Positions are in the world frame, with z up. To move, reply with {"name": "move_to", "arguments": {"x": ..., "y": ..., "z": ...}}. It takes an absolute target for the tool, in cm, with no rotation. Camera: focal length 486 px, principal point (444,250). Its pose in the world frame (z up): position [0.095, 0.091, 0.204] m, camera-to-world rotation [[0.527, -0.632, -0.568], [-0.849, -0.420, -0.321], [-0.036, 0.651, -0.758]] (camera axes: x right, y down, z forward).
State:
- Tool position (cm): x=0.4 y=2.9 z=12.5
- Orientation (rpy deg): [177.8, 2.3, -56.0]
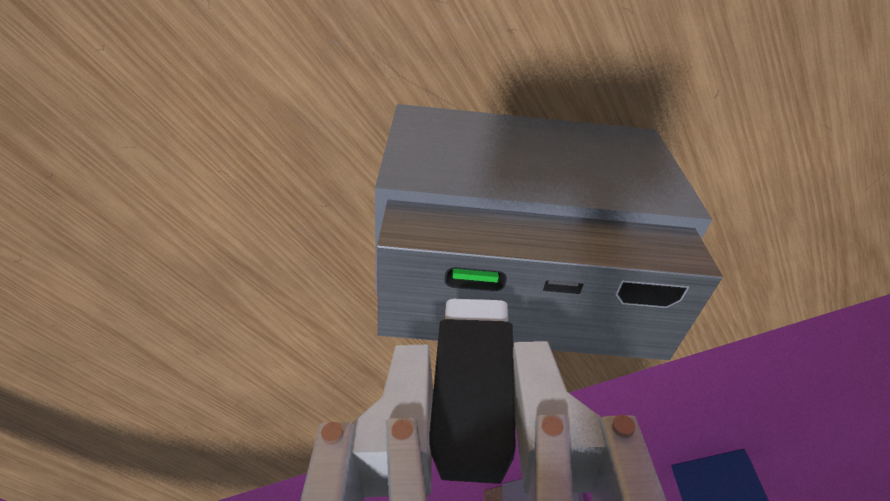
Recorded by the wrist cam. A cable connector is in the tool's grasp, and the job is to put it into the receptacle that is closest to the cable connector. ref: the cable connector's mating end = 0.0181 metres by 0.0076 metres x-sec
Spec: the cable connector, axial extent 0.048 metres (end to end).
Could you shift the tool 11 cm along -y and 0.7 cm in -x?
{"name": "move_to", "arguments": {"x": -0.3, "y": -8.1, "z": 12.5}}
